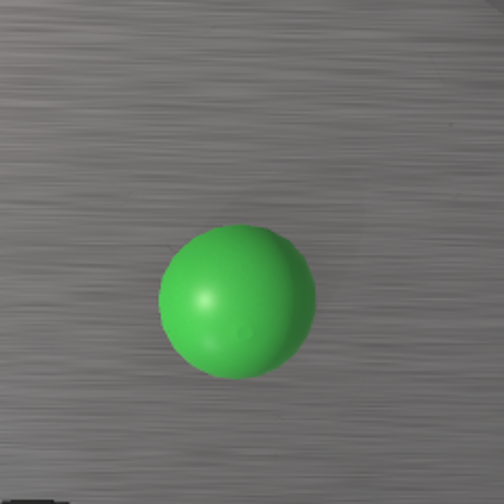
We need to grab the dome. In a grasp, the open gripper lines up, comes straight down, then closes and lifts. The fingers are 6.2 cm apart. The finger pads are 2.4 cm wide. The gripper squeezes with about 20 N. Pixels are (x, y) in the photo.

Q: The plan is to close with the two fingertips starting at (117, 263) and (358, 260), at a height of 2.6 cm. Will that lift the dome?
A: No.
